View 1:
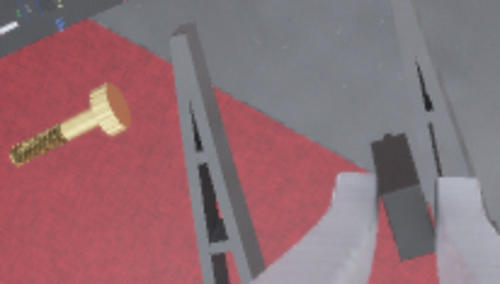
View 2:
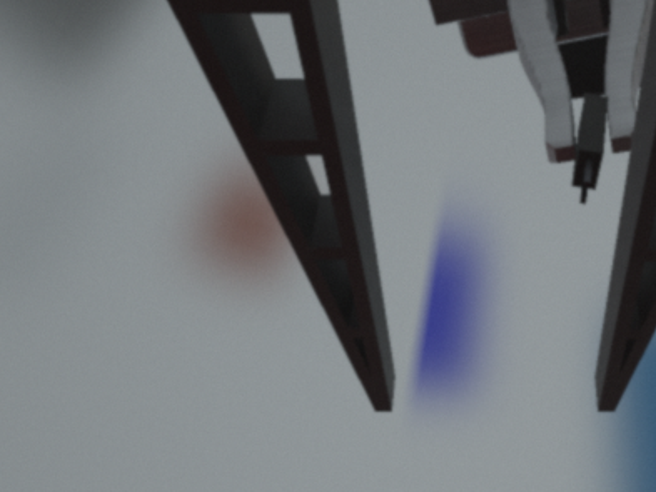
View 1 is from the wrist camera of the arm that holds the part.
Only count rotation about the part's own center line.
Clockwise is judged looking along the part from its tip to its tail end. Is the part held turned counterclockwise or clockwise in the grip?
Clockwise
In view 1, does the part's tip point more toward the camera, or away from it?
Away
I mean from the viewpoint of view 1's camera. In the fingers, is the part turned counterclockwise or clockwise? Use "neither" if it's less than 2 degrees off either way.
Counterclockwise
